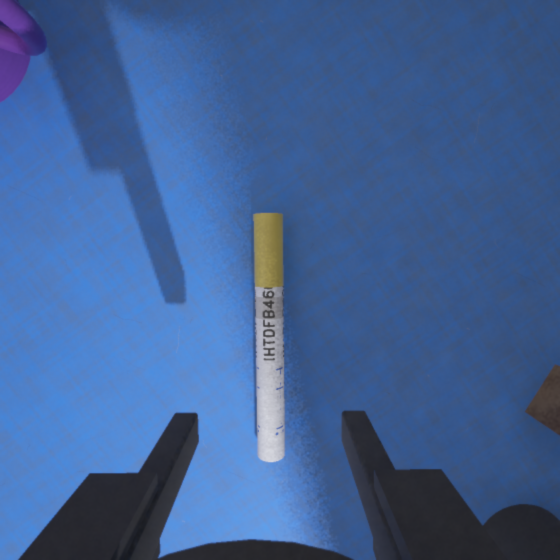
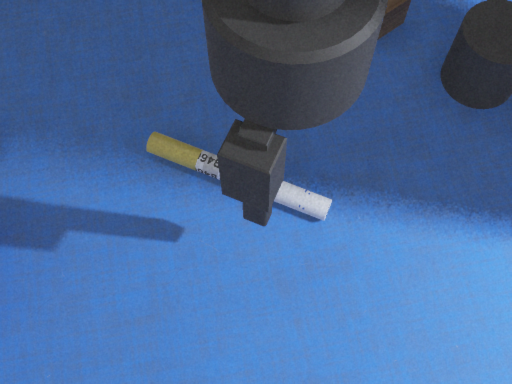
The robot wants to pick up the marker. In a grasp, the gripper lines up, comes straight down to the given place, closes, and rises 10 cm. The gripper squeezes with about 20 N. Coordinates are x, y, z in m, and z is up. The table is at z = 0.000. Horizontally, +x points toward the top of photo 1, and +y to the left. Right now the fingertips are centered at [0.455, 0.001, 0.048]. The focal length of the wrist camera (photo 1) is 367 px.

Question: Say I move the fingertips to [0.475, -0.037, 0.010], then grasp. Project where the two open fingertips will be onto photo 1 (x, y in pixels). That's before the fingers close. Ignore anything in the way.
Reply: [279, 361] and [396, 360]

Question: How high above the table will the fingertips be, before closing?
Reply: 0.010 m

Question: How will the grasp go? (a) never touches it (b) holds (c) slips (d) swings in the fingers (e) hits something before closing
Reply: e

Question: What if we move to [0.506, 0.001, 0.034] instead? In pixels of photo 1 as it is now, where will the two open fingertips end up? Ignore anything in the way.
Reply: [203, 316] and [337, 315]

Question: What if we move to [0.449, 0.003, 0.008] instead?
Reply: [212, 403] and [326, 402]

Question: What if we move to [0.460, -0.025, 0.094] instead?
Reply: [247, 479] and [439, 477]
